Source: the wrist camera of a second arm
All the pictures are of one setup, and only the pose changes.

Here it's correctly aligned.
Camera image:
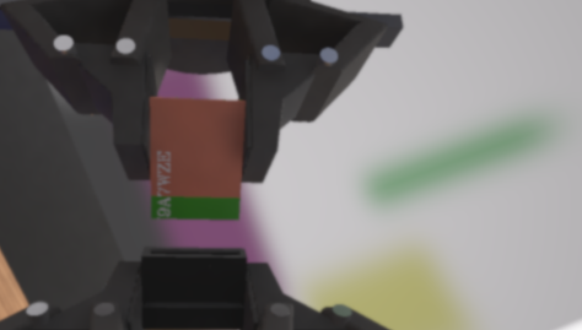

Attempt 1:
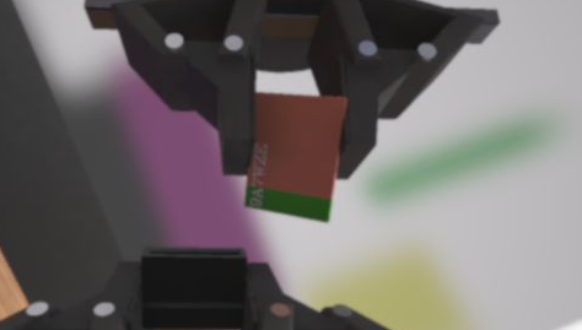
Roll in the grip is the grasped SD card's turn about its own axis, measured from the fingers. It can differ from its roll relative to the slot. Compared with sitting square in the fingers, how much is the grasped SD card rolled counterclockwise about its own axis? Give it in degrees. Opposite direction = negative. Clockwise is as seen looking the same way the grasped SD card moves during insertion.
-26
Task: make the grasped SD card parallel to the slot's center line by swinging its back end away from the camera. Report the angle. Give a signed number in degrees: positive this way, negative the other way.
-1
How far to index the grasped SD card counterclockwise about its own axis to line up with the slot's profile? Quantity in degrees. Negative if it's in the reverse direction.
+30
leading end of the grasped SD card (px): [285, 213]
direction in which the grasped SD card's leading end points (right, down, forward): [-0.07, 0.97, 0.25]

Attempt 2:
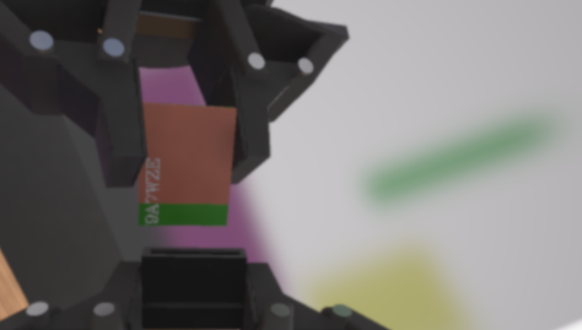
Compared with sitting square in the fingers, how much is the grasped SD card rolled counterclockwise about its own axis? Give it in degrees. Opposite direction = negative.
-10
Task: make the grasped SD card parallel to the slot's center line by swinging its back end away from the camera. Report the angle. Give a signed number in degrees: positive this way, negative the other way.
+3
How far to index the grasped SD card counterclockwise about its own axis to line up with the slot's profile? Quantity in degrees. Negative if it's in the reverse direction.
-8
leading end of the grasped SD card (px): [183, 224]
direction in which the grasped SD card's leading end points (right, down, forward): [-0.07, 0.95, 0.30]

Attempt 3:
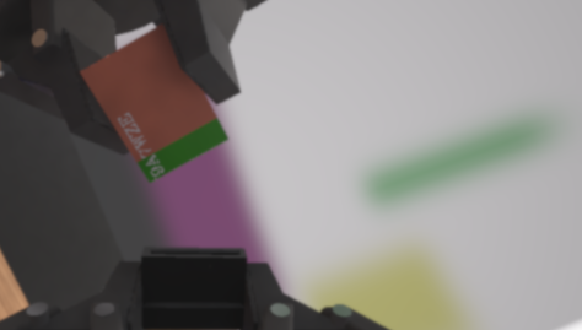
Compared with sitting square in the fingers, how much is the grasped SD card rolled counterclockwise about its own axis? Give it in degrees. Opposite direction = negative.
+11
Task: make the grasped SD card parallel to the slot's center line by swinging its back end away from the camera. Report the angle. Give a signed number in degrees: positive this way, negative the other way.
+3
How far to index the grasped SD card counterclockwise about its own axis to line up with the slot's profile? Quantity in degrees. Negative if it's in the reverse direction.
-1
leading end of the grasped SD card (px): [189, 160]
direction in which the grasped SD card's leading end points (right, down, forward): [0.47, 0.83, 0.31]

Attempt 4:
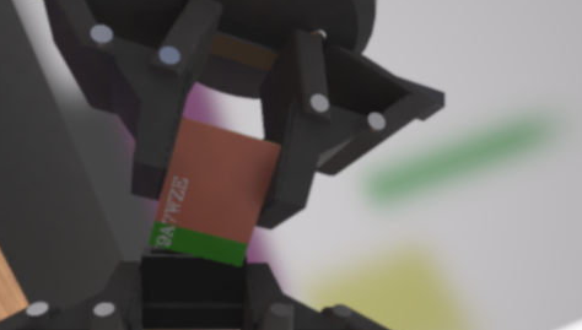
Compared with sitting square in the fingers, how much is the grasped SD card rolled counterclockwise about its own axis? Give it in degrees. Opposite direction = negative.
0
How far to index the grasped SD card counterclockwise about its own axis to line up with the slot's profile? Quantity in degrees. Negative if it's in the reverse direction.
-2
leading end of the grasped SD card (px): [195, 254]
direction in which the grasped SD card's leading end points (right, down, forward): [-0.28, 0.93, 0.24]
